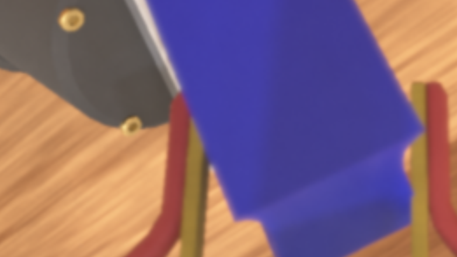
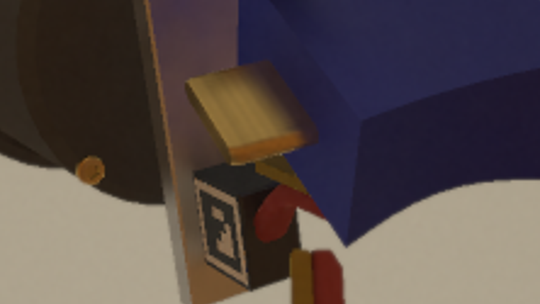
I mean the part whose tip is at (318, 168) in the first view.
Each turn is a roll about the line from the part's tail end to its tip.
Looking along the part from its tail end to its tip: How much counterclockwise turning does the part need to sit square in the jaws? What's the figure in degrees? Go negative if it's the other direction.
-26
